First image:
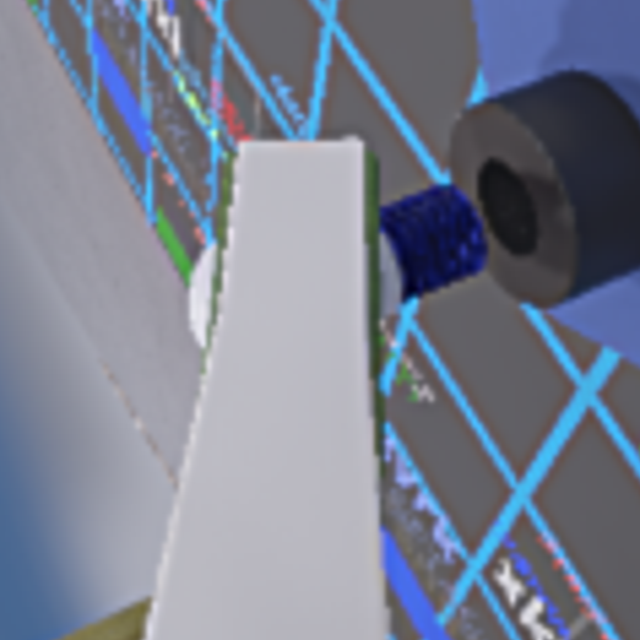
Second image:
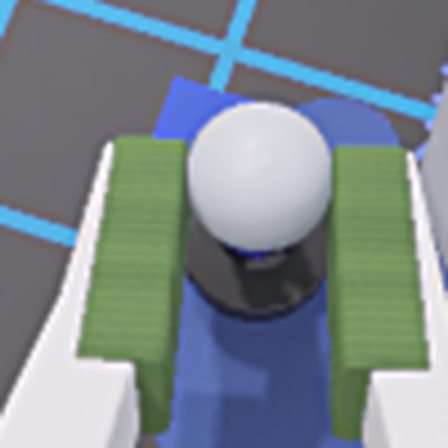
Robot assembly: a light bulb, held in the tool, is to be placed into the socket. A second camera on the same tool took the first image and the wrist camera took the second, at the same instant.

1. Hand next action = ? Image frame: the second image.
It's lined up and straight, so slide it straight in.
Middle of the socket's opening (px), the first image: (506,208)
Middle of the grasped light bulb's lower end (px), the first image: (461,228)
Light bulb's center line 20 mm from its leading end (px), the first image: (313,287)
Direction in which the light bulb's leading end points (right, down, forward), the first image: [0.87, -0.37, 0.32]
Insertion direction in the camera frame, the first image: [0.87, -0.37, 0.31]
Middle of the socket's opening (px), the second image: (257,230)
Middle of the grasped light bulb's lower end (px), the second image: (257,221)
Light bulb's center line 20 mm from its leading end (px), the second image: (259,186)
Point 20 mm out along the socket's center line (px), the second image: (258,198)
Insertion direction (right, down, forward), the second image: [-0.02, 0.24, 0.97]
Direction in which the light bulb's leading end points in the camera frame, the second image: [-0.02, 0.24, 0.97]
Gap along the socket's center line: 6.6 mm
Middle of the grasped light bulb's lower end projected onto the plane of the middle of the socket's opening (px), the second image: (257,231)
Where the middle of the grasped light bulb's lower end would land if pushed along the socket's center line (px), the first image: (507,209)
